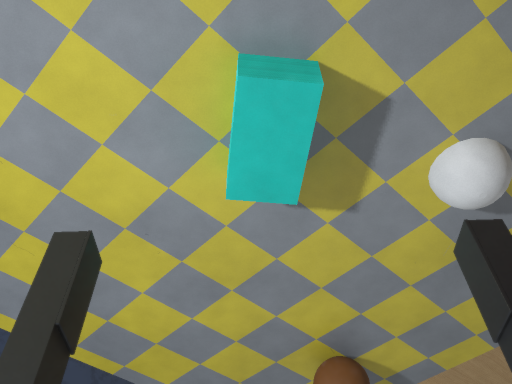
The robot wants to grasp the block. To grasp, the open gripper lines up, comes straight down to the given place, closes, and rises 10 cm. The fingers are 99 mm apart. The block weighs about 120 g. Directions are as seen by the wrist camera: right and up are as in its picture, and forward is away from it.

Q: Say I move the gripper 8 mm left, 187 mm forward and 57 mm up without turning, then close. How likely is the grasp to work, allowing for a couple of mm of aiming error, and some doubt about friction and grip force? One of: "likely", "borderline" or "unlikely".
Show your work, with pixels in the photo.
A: Open fingertips: [177, 128] and [327, 124]
Their height above the table: 5 mm
Way in: clear.
The fingers overlap it by 25 mm from their tips.
Width at the pads: 49 mm
Once gripped, the pads press on it about 5° from head-on.
Weight: about 120 g
Center of mass: [269, 133], 1 mm horizontally from the middle of where it's gripped
The pads can hold that.
Answer: likely

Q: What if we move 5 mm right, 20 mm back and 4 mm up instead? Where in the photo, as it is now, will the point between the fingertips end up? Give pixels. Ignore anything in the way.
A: [304, 232]

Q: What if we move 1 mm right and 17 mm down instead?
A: [281, 303]

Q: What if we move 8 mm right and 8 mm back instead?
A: [308, 244]

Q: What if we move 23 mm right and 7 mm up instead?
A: [361, 216]
